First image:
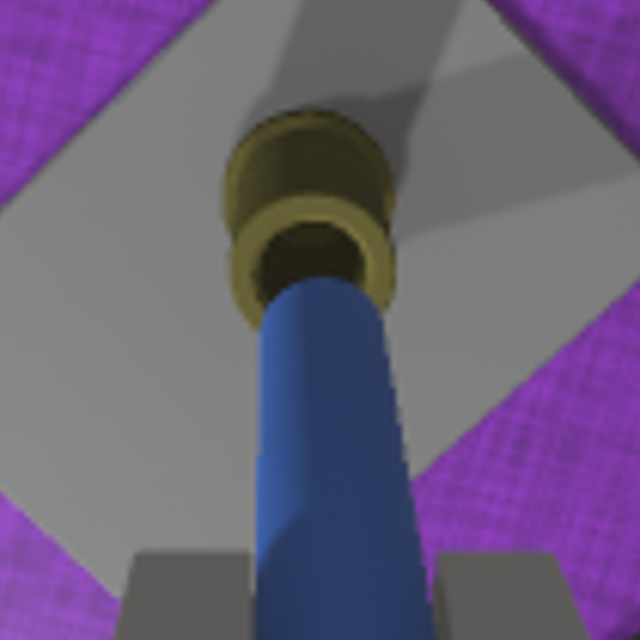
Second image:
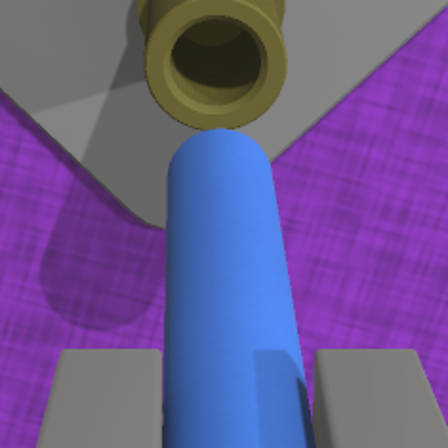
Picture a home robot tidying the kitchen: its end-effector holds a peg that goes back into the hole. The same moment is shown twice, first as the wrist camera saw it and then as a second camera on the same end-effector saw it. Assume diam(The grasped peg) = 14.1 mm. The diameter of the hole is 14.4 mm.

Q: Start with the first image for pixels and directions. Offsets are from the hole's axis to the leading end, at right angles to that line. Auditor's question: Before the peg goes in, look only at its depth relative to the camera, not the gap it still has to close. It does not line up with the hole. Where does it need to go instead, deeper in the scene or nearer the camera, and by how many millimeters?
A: Deeper in the scene, 5 mm

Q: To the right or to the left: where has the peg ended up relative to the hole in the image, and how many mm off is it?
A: To the right, 1 mm

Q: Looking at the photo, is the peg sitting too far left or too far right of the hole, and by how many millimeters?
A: Too far right, 1 mm
